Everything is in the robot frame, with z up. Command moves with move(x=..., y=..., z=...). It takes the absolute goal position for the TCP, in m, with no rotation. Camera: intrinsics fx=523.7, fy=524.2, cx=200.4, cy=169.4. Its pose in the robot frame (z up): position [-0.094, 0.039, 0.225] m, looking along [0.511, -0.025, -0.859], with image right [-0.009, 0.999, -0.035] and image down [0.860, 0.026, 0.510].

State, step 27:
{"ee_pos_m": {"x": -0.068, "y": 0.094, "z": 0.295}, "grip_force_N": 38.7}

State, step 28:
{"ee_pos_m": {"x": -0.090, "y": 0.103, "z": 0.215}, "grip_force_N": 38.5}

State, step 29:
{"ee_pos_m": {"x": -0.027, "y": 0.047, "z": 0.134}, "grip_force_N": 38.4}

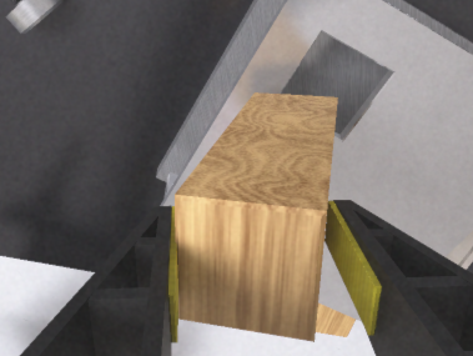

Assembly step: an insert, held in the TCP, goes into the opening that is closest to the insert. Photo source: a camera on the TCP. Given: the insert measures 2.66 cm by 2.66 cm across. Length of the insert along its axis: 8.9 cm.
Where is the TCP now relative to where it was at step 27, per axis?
{"x": 0.041, "y": -0.047, "z": -0.161}
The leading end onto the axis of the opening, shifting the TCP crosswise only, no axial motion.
move(x=-0.036, y=0.062, z=0.134)
